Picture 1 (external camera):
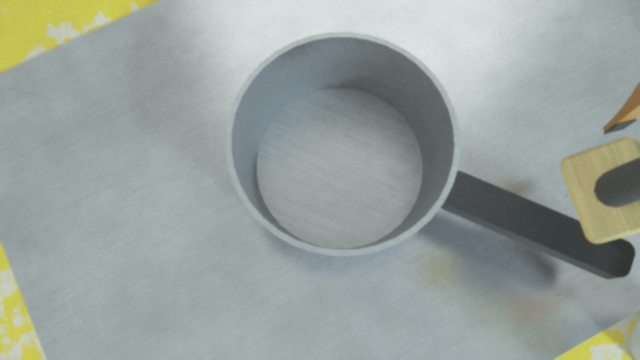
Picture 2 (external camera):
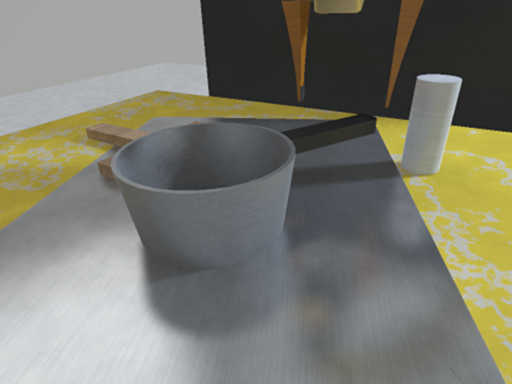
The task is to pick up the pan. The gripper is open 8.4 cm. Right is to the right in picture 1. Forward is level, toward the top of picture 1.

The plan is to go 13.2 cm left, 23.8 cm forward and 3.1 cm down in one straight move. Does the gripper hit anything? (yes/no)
no
